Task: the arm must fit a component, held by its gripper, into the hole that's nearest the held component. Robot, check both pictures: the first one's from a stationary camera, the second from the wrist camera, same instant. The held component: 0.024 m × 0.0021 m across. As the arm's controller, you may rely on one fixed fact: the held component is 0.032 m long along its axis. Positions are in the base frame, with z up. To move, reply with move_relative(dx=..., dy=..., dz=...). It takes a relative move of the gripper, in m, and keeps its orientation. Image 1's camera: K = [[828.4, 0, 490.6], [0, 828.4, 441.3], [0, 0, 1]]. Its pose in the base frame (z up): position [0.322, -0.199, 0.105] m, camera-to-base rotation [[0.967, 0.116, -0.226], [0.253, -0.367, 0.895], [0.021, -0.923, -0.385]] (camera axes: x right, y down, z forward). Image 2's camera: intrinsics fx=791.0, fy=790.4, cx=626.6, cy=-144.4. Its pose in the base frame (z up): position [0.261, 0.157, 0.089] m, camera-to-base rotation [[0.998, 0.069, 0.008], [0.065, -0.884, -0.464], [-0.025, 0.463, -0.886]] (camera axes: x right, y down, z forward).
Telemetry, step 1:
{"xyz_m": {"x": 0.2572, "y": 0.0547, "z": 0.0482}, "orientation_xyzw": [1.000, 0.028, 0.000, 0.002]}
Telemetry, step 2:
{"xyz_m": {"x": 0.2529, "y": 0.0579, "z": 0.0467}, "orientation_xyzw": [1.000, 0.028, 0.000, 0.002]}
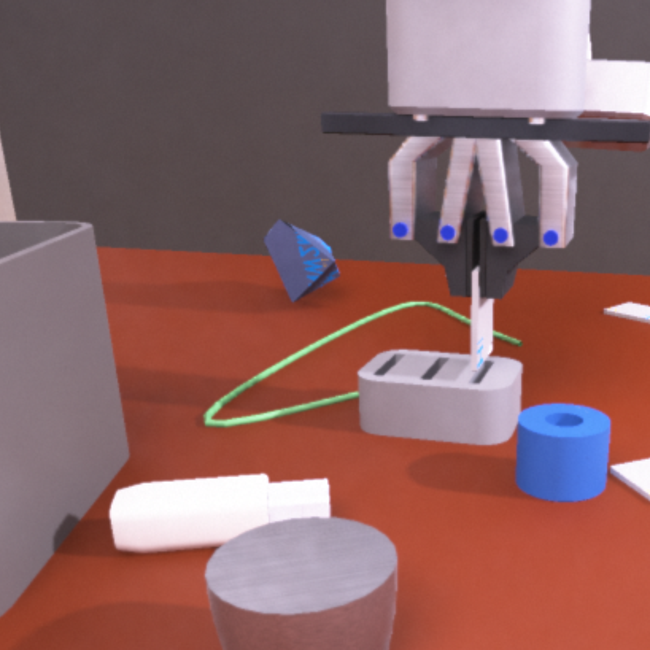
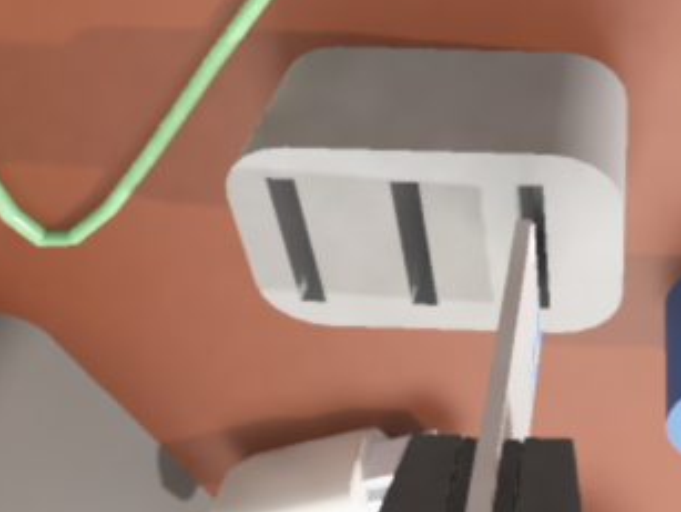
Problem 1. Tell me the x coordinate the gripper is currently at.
0.2529 m
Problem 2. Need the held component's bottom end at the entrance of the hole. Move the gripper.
move_relative(dx=0.0000, dy=0.0002, dz=-0.0041)
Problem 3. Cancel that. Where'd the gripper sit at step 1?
{"x": 0.2572, "y": 0.0547, "z": 0.0482}
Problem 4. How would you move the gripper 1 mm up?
move_relative(dx=0.0000, dy=0.0000, dz=0.0010)
